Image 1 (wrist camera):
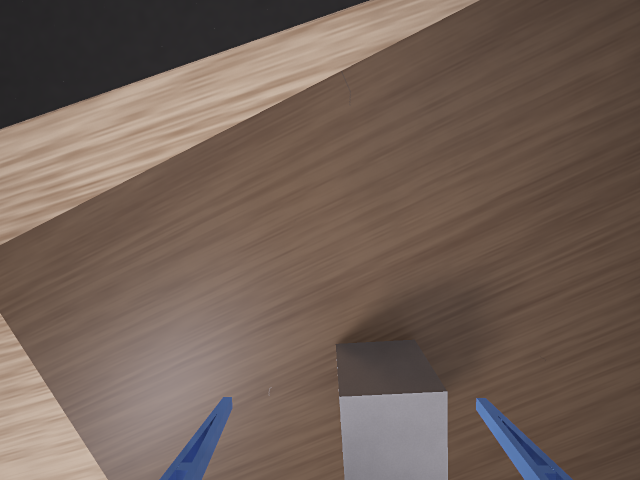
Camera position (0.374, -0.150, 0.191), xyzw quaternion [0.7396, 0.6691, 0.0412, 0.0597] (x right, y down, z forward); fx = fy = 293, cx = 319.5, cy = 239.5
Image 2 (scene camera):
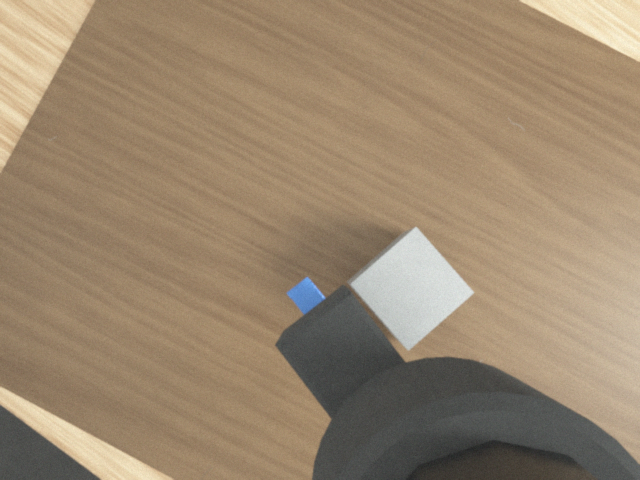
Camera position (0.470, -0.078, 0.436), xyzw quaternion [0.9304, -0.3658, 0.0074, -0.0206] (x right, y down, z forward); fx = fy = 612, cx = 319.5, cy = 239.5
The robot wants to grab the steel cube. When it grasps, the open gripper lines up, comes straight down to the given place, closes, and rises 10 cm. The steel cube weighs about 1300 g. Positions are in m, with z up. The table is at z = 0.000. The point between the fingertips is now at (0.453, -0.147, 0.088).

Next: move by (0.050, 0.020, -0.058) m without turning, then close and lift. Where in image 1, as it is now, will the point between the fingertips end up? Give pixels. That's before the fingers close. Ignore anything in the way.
(384, 408)

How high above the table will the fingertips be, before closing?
0.030 m

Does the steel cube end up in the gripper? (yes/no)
yes

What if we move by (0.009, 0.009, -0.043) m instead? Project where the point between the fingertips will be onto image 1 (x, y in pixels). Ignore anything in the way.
(364, 361)
